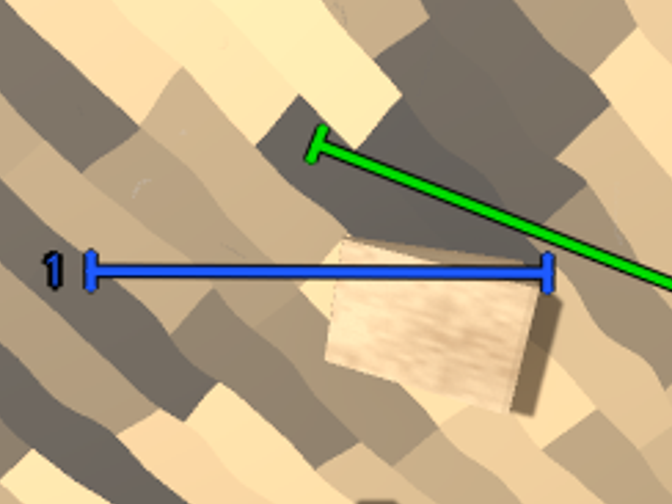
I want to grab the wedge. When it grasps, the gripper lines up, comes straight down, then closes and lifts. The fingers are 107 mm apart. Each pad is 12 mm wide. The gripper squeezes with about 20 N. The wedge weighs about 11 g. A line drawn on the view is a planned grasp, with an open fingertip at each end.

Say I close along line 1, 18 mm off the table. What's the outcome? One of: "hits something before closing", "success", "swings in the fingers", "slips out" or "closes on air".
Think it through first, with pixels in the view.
Open fingertips: (90, 270) and (547, 273)
Way in: clear.
The fingers overlap it by 4 mm from their tips.
They meet a corner or a slope.
That's too steep for friction to hold.
Answer: slips out
